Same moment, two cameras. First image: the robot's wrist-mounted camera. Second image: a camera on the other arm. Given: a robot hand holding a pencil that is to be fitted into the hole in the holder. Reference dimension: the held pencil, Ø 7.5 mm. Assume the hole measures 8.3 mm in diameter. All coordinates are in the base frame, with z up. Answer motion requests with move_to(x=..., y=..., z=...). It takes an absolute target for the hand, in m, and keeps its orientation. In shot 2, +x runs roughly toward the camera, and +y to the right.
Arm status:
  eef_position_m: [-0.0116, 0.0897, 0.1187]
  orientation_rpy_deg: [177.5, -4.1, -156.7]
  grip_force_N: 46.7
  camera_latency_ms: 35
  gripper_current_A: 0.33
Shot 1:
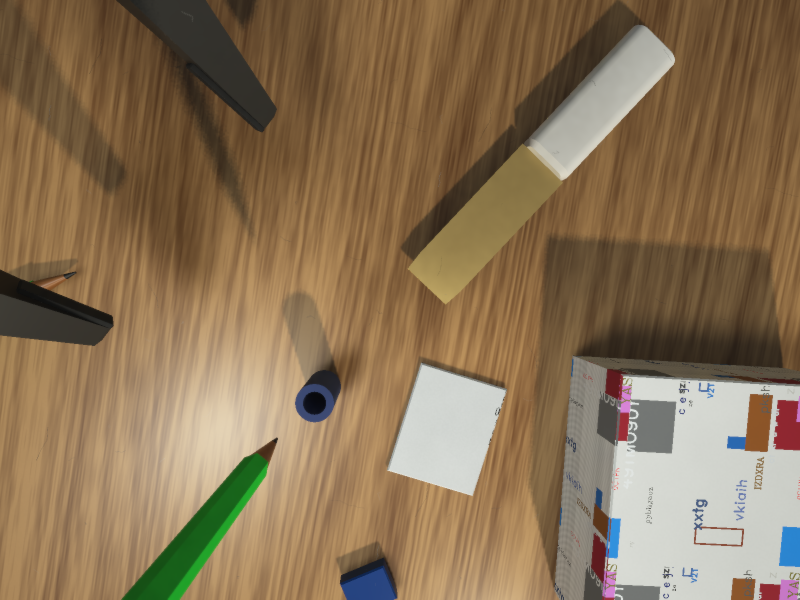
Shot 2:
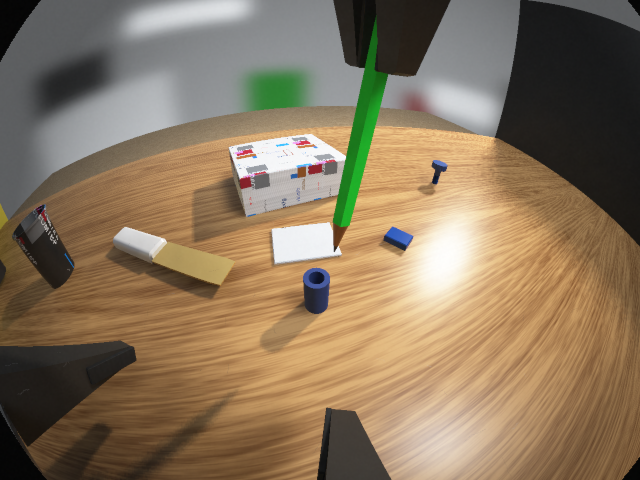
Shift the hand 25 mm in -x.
move_to(x=-0.0366, y=0.0897, z=0.1187)
